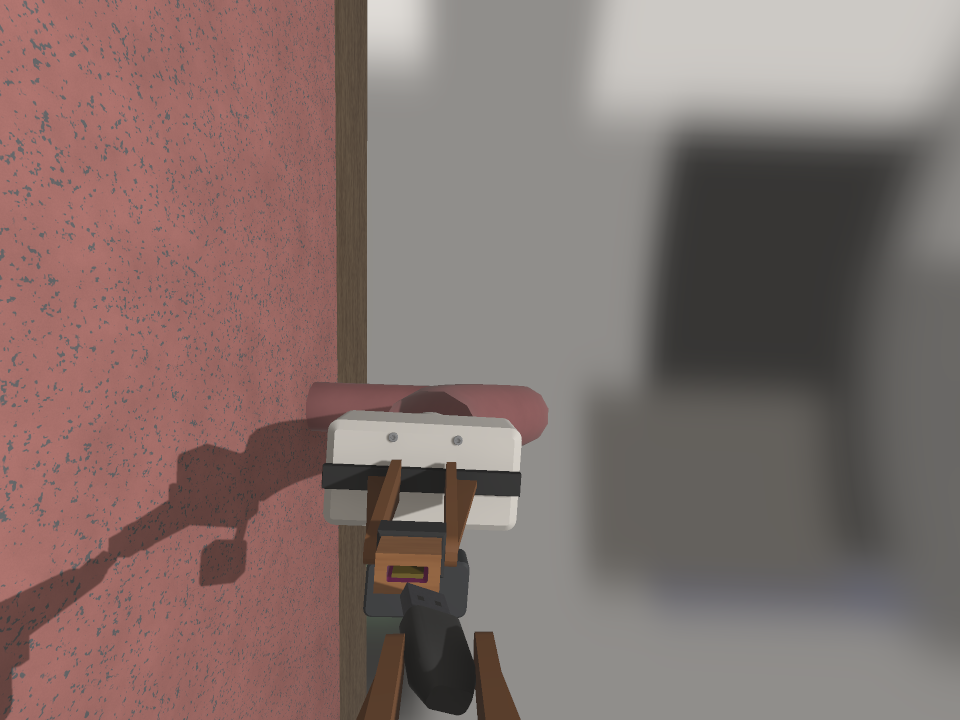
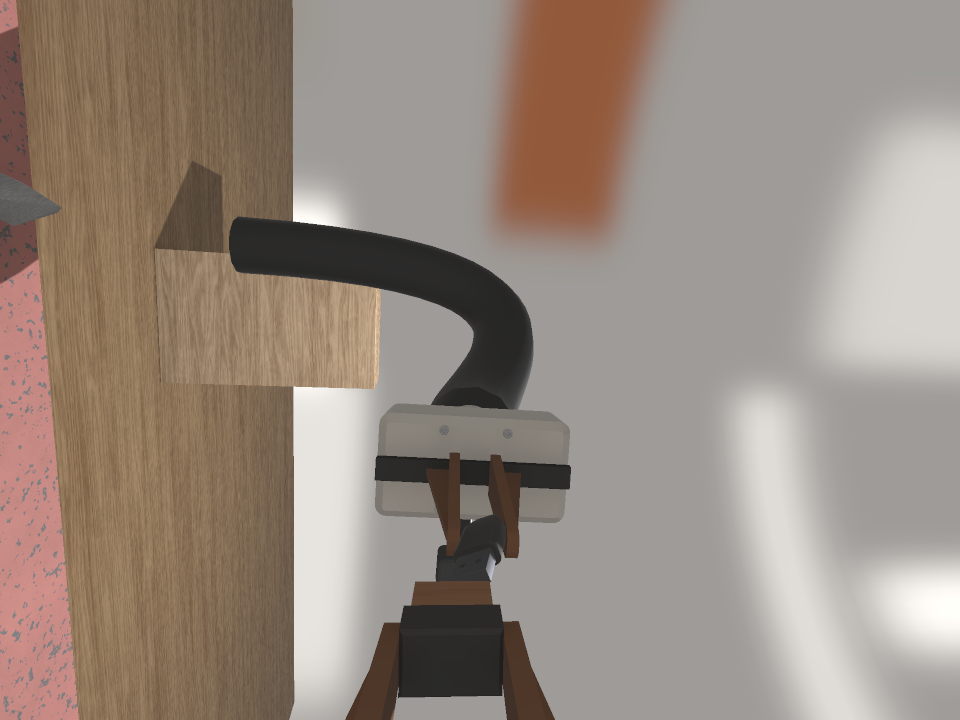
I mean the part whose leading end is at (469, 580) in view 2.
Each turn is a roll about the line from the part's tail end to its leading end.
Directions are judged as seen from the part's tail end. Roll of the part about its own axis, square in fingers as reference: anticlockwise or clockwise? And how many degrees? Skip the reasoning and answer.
27° clockwise
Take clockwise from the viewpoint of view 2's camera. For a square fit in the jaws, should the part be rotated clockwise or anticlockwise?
clockwise
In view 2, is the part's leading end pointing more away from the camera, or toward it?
toward
